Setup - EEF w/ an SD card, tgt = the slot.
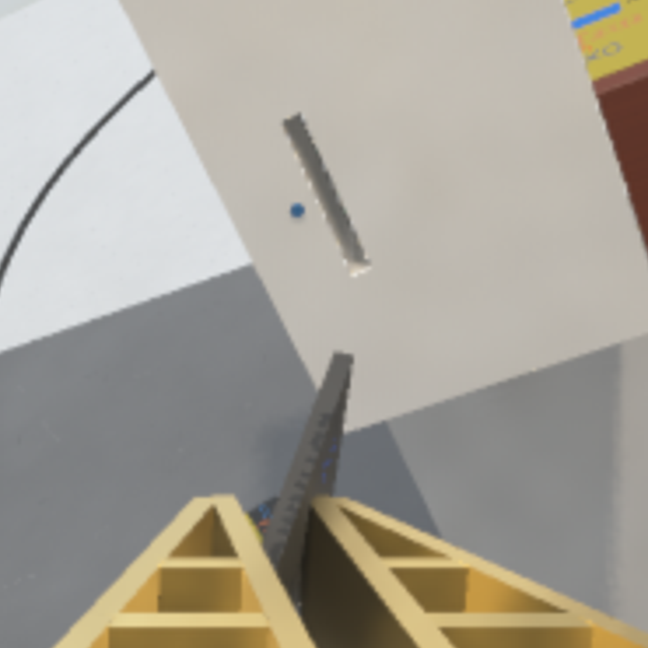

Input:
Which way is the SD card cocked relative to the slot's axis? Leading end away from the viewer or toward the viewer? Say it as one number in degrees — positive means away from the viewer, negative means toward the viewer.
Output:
-7
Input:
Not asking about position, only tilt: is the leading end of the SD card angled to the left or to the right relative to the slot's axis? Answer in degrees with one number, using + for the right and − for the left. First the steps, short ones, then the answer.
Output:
Leading end at [333, 434]
20 mm back along its center line: [285, 566]
If it were straight, that would be at [333, 554]
The difference has a component of 48.9 px to the left
At about 10.16 px/mm, that's 48.9 / 10.16 = 4.8 mm
Its back end leans asin(4.8 / 20) = 14° that way, so its leading end points to the right
So: +14
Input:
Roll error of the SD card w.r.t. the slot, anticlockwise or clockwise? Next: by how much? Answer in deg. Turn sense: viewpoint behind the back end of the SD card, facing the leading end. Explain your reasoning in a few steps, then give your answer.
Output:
Across its leading end, its midline runs from [323, 431] to [342, 436]
Matched to the slot, that would run from [324, 435] to [341, 432]
So it's rolled about 29° clockwise
So: clockwise, 29°
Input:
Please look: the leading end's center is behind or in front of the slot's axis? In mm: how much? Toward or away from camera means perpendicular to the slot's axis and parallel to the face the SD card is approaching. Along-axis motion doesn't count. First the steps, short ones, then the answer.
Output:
Leading end at [333, 434], slot at [327, 197]
Gap along the axis ≈ 46.5 mm
Pushed straight in, it lands at [331, 230]
Its miss has a component of 33.4 px away from the viewer
Scale that way ≈ 6.72 px/mm
Offset = 33.4 / 6.72 = 5.0 mm
So: behind, 5.0 mm
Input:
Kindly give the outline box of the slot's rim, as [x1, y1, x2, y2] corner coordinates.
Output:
[282, 114, 370, 274]
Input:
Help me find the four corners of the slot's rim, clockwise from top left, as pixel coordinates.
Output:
[282, 122], [300, 114], [370, 267], [352, 274]
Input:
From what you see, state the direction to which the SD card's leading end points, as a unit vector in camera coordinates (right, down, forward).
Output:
[0.36, -0.70, 0.61]
